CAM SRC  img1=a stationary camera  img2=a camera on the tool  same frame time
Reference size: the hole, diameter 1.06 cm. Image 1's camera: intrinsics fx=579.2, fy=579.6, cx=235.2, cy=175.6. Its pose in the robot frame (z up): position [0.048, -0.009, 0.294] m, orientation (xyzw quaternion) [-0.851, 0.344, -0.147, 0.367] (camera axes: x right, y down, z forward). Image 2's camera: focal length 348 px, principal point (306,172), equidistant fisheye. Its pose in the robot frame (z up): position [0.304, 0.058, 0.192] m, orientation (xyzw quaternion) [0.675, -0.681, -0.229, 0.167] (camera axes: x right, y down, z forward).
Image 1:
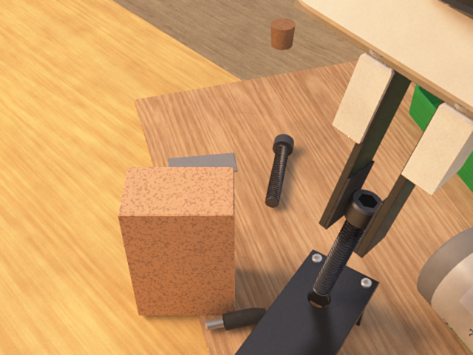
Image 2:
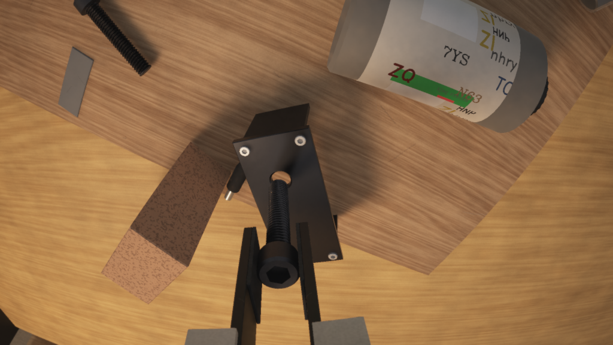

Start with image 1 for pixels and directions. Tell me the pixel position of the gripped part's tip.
(321,288)
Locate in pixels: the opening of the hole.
(319,297)
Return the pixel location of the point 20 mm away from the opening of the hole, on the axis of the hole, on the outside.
(323,274)
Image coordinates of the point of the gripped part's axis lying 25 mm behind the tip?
(337,259)
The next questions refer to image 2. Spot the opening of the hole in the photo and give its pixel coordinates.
(280,180)
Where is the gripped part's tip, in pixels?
(278,187)
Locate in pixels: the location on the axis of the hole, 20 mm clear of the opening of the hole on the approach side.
(274,203)
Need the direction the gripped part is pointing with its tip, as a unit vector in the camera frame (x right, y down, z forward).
[-0.07, -0.42, 0.90]
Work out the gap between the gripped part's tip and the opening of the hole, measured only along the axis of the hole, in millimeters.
7
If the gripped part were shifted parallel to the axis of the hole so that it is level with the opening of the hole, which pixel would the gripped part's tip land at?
(280,179)
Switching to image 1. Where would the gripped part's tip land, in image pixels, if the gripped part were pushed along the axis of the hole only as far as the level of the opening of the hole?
(320,296)
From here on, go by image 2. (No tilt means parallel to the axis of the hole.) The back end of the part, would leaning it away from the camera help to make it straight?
Yes
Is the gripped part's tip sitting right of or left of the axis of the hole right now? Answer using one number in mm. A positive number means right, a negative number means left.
0
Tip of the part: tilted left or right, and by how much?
Left by 6°
